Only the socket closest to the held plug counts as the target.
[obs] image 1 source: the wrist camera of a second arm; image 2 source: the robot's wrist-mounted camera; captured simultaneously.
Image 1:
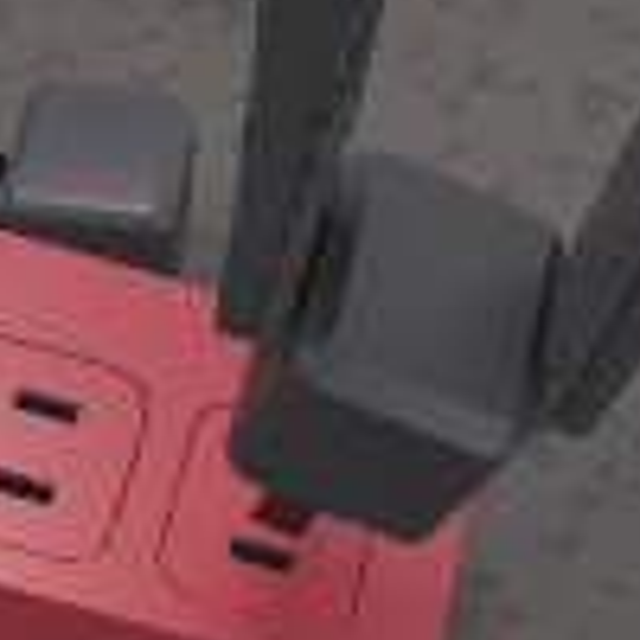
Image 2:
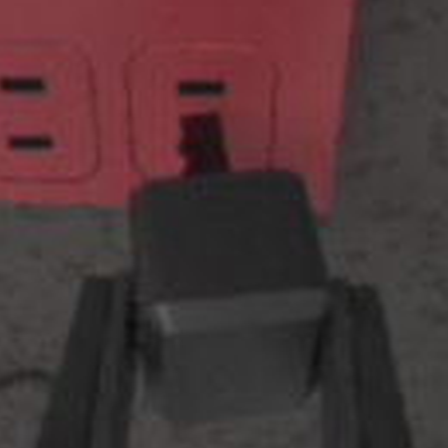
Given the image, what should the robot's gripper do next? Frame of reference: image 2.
Swing the held plug's rear end 10° left and 6° towards the camera, pivoting on its tip. Then slide it straight in.
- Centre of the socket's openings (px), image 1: [272, 513]
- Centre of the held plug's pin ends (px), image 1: [285, 480]
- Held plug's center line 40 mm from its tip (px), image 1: [431, 302]
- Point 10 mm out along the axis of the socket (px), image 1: [291, 465]
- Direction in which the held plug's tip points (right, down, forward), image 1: [-0.29, 0.34, 0.89]
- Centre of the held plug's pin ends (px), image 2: [199, 143]
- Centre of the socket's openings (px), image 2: [201, 120]
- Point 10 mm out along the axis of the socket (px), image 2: [198, 158]
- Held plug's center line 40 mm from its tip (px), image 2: [233, 354]
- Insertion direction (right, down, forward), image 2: [0.04, -0.66, 0.75]
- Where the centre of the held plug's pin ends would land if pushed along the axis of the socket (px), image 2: [201, 118]
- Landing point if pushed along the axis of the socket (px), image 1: [273, 511]
